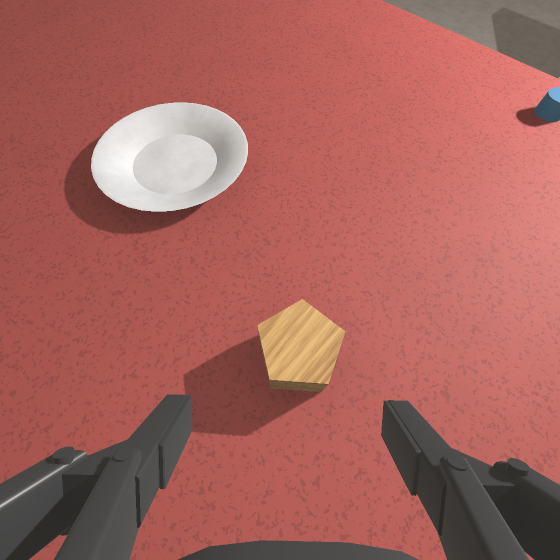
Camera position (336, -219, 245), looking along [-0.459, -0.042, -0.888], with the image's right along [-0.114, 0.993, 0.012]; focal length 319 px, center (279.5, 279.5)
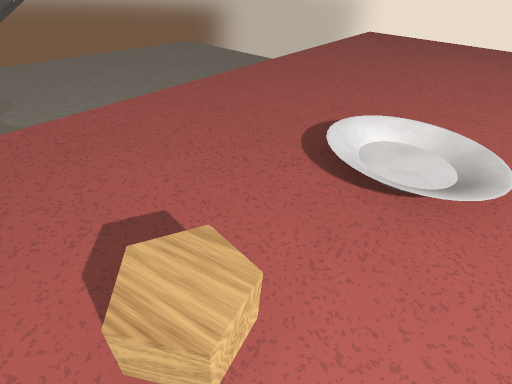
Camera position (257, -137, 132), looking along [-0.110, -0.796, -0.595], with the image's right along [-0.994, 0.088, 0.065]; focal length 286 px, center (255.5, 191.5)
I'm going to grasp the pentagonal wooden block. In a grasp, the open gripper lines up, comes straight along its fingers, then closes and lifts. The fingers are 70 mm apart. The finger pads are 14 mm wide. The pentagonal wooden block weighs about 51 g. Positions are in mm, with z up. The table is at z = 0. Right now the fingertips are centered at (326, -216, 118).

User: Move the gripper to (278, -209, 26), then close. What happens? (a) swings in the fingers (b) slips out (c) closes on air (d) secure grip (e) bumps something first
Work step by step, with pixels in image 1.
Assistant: Open fingertips: (249, 352) and (350, 355)
Their height above the table: 26 mm
Way in: clear.
The fingers overlap it by 16 mm from their tips.
Width at the pads: 53 mm
Once gripped, the pads press on it about 20° from head-on.
Weight: about 51 g
Center of mass: (298, 349)
The pads can hold that.
Answer: d
